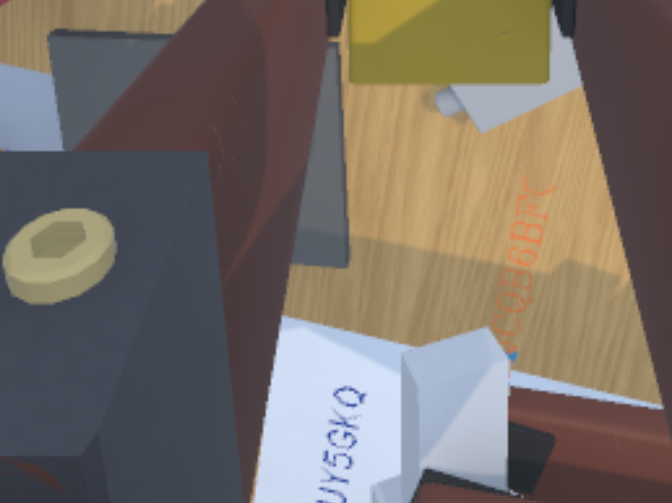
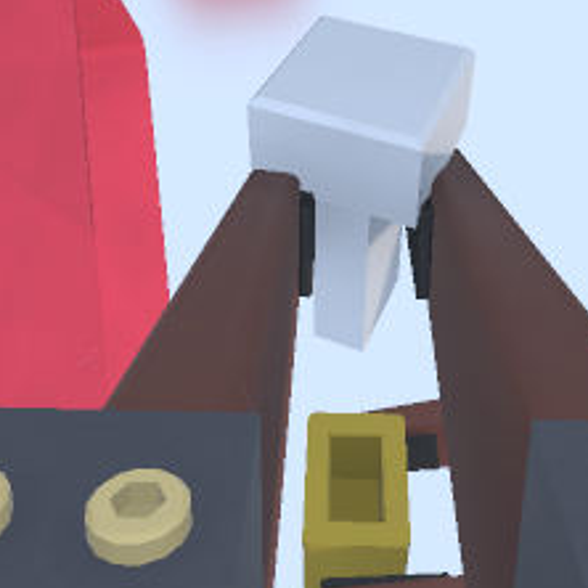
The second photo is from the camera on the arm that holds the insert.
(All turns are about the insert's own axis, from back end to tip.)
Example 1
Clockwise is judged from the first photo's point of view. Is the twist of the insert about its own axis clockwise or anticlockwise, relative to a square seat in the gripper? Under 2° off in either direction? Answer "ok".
Anticlockwise
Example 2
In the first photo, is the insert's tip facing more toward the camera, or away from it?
Toward
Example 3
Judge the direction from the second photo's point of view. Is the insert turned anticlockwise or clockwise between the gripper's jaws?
Clockwise
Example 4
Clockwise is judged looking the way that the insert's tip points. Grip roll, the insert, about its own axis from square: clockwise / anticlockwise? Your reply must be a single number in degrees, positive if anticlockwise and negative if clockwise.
-22
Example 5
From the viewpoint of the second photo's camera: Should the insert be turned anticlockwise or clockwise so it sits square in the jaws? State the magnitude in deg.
Anticlockwise, 22°
